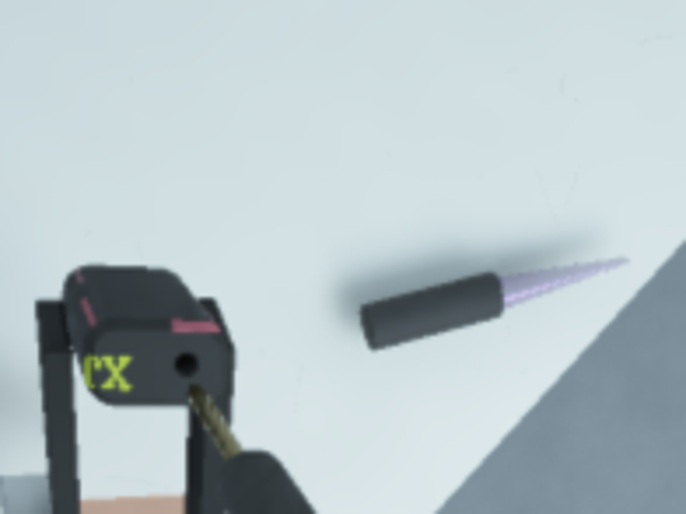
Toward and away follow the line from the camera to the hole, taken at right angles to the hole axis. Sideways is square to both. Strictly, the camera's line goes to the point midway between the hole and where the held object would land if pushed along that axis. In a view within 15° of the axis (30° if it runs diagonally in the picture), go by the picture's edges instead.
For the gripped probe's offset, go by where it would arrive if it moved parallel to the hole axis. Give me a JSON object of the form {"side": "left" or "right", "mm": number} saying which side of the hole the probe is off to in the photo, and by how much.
{"side": "left", "mm": 1.2}

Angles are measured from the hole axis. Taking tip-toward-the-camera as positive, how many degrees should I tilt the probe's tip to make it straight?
-2.0 degrees

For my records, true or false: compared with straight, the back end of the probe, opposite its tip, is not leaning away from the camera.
False

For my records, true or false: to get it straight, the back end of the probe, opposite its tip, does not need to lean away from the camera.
True
